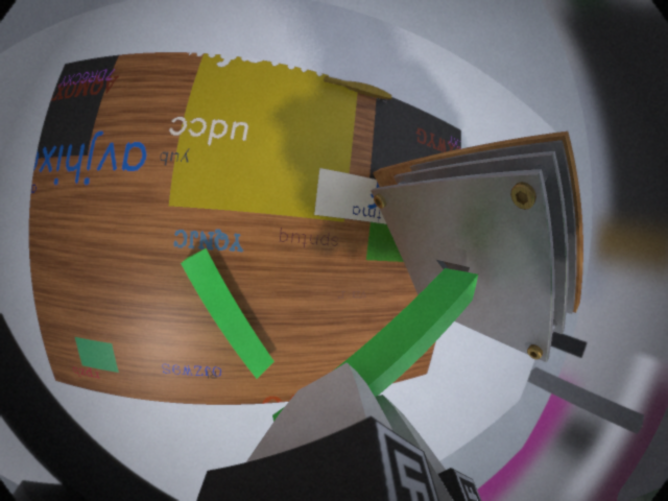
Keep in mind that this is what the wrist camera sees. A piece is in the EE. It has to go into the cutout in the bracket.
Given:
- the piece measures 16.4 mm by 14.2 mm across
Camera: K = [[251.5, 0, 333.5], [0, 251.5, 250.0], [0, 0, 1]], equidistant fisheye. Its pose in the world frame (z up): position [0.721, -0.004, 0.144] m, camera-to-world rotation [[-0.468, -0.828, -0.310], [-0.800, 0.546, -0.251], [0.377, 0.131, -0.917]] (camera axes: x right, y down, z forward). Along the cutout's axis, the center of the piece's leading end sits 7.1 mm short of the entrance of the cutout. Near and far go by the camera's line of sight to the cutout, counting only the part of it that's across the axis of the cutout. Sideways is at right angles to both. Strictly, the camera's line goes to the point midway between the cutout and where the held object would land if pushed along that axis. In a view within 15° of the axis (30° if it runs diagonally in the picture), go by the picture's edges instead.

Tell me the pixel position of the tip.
(464, 281)
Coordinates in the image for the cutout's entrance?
(455, 273)
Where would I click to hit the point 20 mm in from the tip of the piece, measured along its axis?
(428, 320)
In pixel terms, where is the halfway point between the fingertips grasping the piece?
(345, 395)
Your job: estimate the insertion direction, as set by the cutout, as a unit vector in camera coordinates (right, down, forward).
[0.80, -0.55, 0.25]
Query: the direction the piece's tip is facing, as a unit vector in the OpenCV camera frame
[0.77, -0.60, 0.23]
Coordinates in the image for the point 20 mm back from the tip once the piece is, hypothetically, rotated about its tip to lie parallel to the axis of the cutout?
(427, 318)
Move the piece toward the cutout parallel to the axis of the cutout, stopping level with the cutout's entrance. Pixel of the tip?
(475, 269)
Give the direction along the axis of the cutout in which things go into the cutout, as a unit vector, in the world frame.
[0.00, -1.00, 0.00]
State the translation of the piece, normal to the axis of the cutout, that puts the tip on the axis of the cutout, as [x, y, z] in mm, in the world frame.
[-5.0, 0.0, -12.1]
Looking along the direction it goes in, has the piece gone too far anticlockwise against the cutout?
Yes
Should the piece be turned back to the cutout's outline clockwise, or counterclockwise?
clockwise
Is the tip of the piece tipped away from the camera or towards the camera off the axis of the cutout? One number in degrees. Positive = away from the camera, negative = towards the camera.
-3
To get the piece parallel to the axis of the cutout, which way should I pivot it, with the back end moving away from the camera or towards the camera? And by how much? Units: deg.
3° towards
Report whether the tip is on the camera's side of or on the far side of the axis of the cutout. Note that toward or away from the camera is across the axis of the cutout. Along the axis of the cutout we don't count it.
camera's side
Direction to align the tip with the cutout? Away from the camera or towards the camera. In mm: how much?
12.2 mm away
